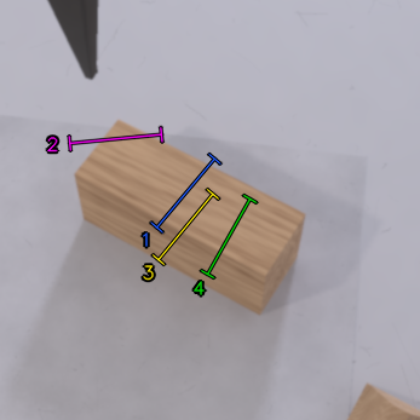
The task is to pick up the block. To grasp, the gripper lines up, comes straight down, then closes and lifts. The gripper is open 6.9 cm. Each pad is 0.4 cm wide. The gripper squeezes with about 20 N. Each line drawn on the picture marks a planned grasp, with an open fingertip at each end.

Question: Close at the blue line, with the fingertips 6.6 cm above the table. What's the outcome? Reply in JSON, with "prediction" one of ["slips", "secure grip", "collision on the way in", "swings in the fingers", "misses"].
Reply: {"prediction": "misses"}
